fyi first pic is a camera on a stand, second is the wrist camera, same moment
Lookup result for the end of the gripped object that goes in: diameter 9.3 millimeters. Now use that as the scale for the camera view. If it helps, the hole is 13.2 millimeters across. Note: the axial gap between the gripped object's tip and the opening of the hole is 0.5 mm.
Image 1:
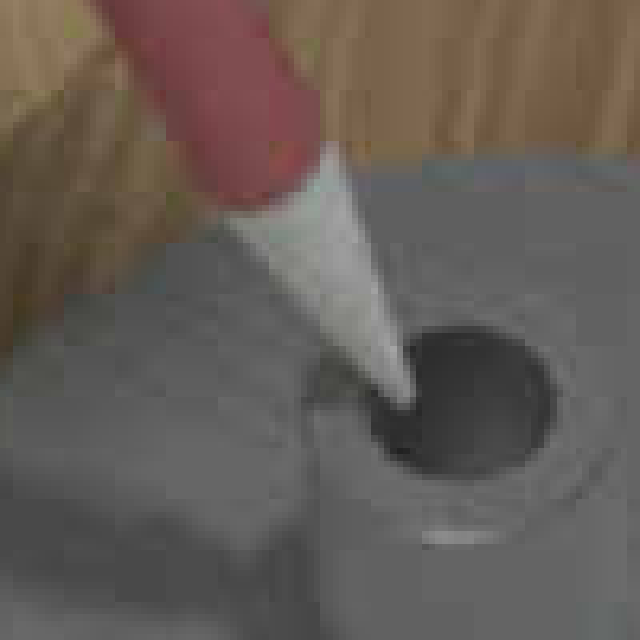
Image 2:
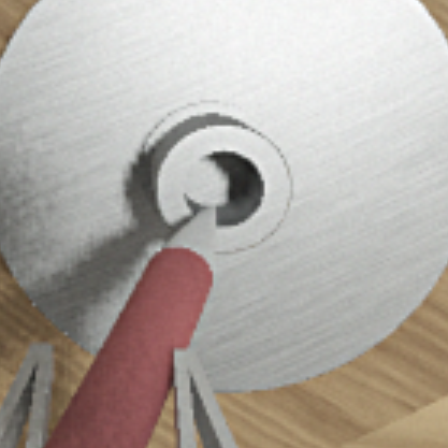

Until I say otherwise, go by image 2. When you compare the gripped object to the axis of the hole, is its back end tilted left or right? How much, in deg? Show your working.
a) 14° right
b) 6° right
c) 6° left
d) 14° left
Tip at [210, 209]
50 mm back along its center line: [140, 358]
If it were straight, that would be at [243, 270]
The difference has a component of 102.0 px left
At about 8.44 px/mm, that's 102.0 / 8.44 = 12.1 mm
Its back end leans asin(12.1 / 50) = 14° that way, so its tip points right
=> d
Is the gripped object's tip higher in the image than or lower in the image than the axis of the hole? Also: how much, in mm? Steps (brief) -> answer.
Tip at [210, 209], hole at [224, 189]
Gap along the axis ≈ 0.5 mm
Pushed straight in, it lands at [210, 208]
Its miss has a component of 19.5 px down in the image
Scale that way ≈ 5.83 px/mm
Offset = 19.5 / 5.83 = 3.3 mm
=> Lower, 3.3 mm
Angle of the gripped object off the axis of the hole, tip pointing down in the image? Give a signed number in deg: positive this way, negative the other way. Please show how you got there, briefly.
Tip at [210, 209]
50 mm back along its center line: [140, 358]
If it were straight, that would be at [243, 270]
The difference has a component of 92.9 px down in the image
At about 7.65 px/mm, that's 92.9 / 7.65 = 12.1 mm
Its back end leans asin(12.1 / 50) = 14° that way, so its tip points up in the image
=> -14
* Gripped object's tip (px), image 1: [403, 395]
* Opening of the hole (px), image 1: [461, 403]
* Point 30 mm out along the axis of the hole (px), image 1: [447, 136]
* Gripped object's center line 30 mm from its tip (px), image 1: [237, 109]
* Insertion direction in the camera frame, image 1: [0.03, 0.51, 0.86]
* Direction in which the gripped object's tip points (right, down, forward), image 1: [0.35, 0.56, 0.75]
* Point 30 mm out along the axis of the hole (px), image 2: [244, 217]
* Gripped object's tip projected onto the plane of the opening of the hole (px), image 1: [403, 399]
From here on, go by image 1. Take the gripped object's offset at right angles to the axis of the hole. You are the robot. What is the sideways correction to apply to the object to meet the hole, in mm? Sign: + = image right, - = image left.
+4.0 mm
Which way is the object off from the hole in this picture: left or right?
left
